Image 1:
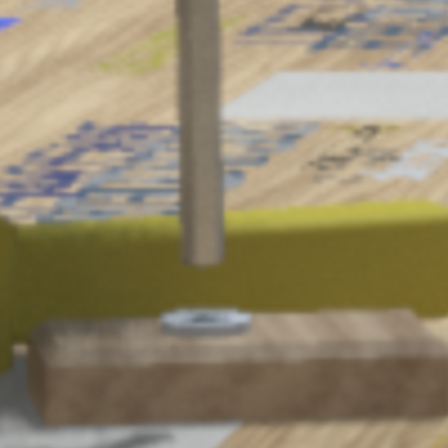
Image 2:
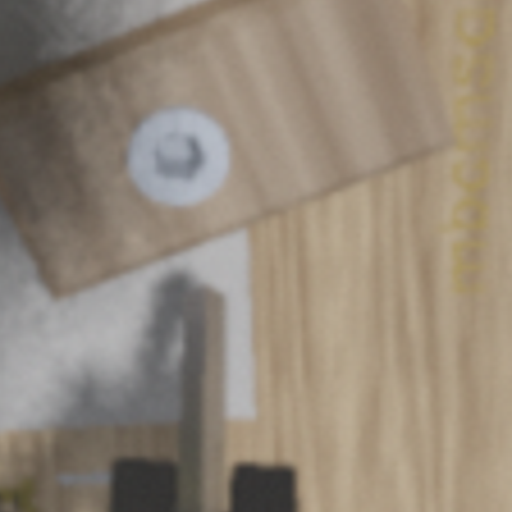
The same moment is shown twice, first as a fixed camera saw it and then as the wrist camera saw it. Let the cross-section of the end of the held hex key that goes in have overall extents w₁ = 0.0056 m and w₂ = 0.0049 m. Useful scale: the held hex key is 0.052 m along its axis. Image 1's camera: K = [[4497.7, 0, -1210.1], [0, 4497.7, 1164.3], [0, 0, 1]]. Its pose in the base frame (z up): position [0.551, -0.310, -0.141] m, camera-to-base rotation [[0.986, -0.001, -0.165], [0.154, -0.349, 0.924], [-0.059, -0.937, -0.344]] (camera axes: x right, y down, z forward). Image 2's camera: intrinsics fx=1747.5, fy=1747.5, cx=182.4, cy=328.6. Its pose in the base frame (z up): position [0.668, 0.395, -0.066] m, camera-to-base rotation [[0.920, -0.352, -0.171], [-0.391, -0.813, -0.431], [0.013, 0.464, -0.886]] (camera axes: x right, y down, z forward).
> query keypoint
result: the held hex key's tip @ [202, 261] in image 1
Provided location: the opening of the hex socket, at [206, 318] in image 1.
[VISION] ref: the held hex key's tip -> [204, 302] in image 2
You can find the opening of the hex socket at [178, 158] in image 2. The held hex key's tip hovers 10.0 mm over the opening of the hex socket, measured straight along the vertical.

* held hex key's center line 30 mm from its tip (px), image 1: [198, 34]
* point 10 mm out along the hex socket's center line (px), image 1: [209, 243]
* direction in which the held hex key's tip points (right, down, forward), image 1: [0.15, 0.89, 0.42]
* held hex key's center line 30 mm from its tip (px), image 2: [202, 470]
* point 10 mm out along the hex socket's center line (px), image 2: [179, 192]
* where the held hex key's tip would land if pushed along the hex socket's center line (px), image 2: [202, 265]
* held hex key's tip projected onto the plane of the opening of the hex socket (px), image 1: [199, 336]
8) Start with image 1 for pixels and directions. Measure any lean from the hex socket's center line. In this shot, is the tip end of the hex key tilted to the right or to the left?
It's tilted to the right.
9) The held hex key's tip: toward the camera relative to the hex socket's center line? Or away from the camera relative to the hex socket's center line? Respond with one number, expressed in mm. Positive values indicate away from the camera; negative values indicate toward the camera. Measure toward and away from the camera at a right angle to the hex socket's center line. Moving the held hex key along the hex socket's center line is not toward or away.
-13.9
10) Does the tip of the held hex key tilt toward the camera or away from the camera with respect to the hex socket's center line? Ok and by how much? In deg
away, 6°
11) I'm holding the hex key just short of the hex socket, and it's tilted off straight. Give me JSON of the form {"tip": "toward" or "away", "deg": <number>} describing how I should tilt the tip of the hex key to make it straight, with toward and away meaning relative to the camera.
{"tip": "toward", "deg": 6}
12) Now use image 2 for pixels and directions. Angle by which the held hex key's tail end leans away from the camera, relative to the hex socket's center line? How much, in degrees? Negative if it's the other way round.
7
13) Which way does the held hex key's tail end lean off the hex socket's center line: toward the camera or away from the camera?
away
